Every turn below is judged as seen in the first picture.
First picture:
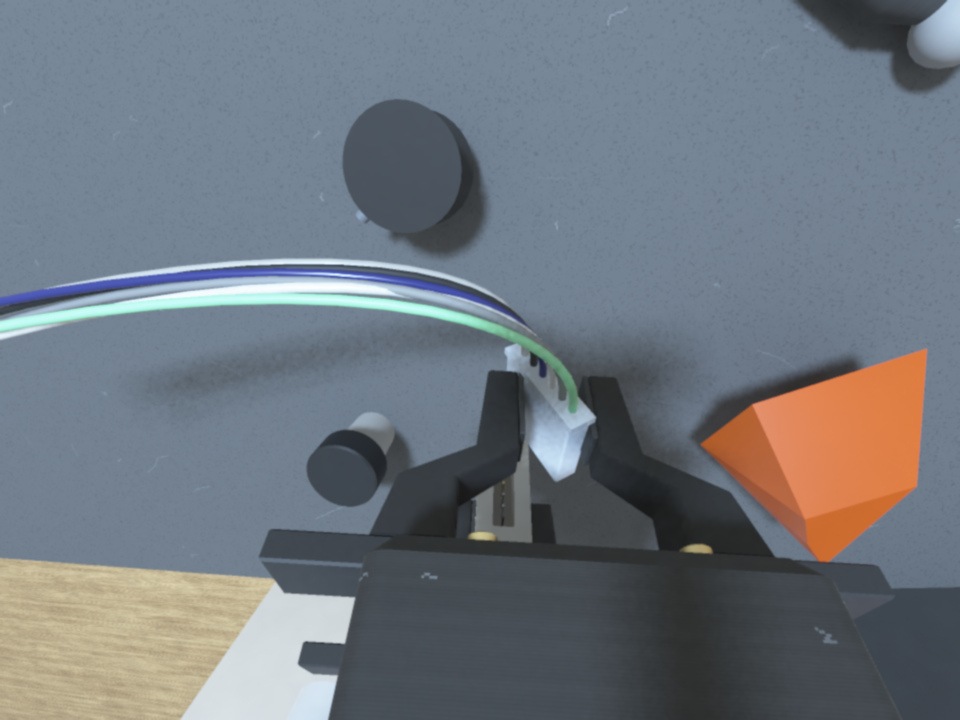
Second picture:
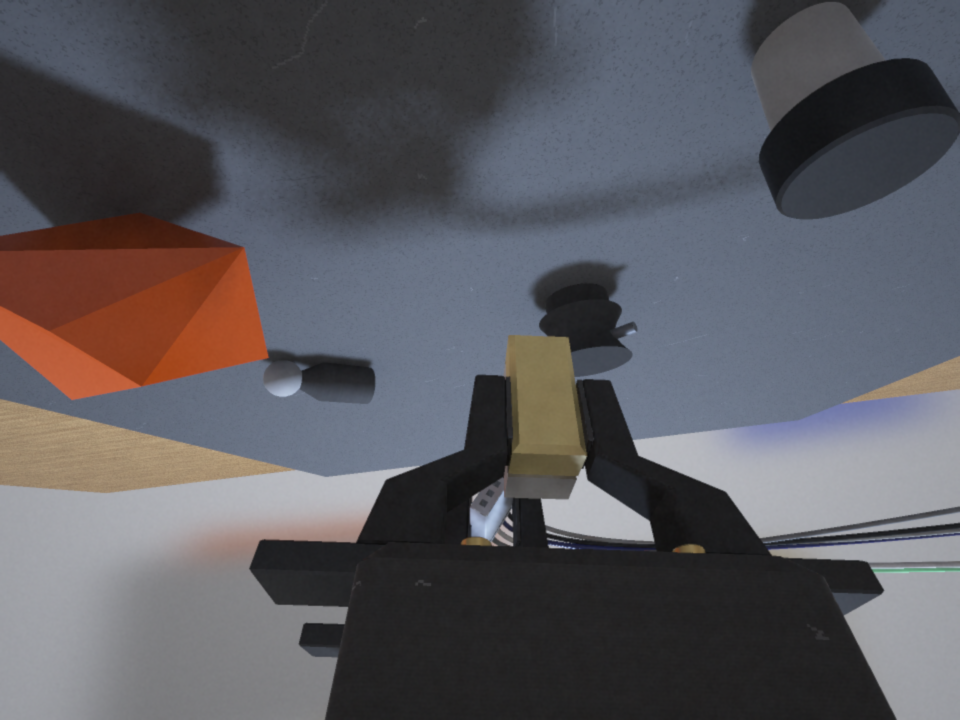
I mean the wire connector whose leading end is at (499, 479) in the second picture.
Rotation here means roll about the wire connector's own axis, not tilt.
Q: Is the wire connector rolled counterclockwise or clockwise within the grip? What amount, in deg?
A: 31 degrees counterclockwise
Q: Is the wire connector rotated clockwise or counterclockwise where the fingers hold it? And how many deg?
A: 31 degrees counterclockwise
